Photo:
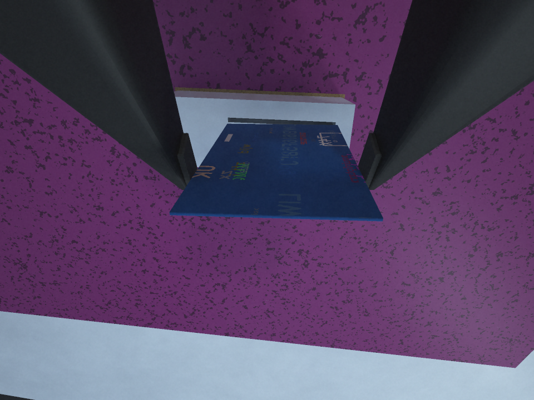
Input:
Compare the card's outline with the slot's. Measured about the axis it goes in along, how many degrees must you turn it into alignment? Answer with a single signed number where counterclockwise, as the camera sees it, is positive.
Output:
-2 degrees
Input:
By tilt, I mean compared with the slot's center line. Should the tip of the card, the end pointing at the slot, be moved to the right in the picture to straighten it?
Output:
No
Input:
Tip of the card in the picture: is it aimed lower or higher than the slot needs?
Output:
higher
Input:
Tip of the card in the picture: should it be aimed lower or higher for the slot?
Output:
lower
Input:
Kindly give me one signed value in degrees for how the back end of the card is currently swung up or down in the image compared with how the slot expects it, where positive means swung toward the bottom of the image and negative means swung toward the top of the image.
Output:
+5°
